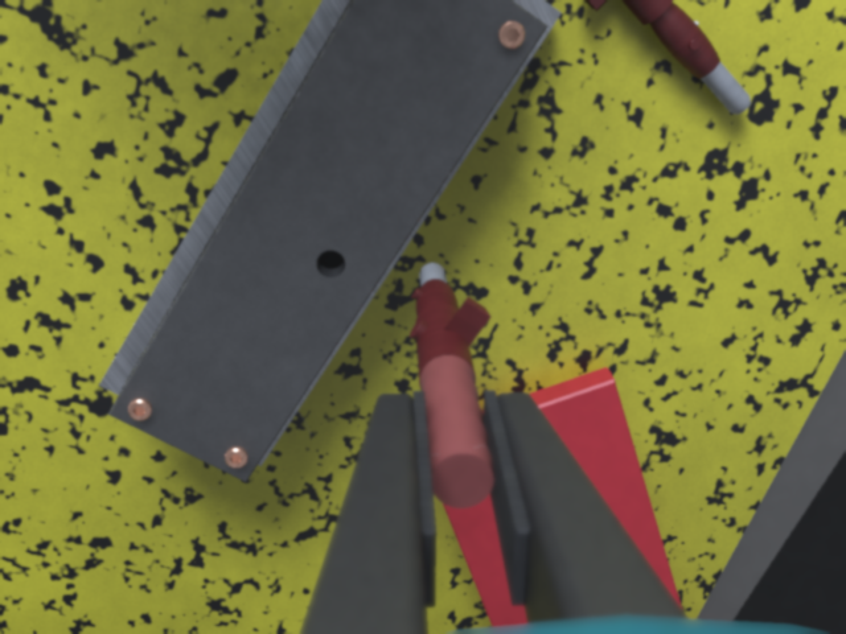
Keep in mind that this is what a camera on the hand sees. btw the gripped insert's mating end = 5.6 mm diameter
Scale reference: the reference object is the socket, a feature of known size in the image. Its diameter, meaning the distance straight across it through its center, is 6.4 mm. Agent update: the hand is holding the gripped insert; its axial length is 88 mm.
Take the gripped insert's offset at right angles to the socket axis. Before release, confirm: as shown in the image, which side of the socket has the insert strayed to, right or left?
Right
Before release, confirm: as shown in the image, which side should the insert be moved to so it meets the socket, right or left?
Left
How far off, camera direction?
4.3 mm too far from the camera.
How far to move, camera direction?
4.3 mm toward the camera.
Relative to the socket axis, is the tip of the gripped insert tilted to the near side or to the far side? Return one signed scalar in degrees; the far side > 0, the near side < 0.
+1
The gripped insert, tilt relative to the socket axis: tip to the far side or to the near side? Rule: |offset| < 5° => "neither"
neither
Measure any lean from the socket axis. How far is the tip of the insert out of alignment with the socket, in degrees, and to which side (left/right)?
2 degrees, right
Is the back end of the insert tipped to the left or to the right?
left
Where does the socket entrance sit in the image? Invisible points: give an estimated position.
(330, 263)
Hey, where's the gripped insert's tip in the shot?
(432, 273)
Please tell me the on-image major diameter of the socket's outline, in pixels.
29
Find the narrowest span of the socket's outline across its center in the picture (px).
27
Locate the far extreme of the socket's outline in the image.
(332, 277)
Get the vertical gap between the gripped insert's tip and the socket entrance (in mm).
1.4
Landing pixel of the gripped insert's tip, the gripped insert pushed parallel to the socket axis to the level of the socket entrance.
(431, 271)
